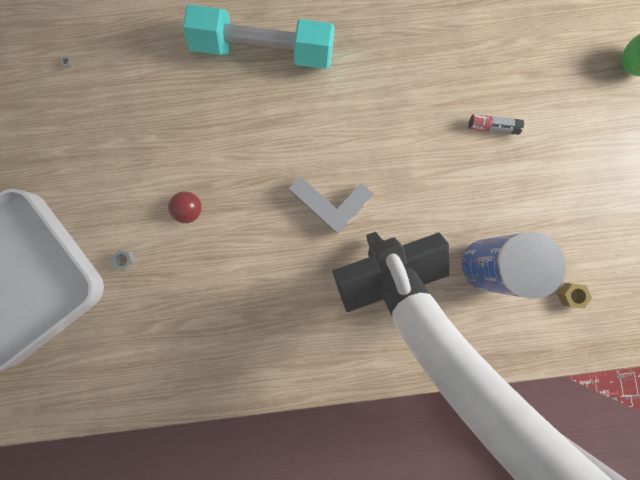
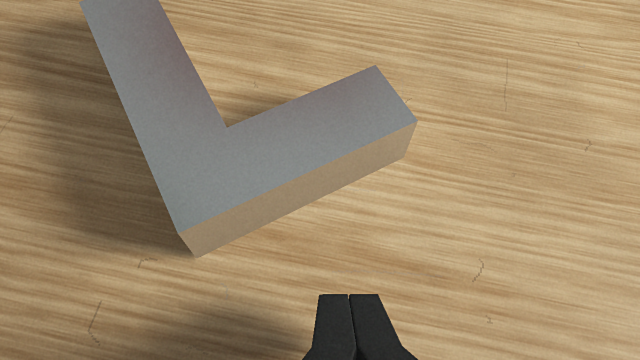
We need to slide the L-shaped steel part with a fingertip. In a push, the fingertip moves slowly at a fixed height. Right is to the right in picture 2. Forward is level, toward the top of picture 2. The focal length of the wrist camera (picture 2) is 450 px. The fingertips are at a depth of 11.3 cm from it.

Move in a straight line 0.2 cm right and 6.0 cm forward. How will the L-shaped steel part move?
It slides, and turns counterclockwise by about 20° (seen from above).

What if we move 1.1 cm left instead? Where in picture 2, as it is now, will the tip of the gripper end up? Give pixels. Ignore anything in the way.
(303, 321)

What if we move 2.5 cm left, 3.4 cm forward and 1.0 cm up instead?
(254, 181)
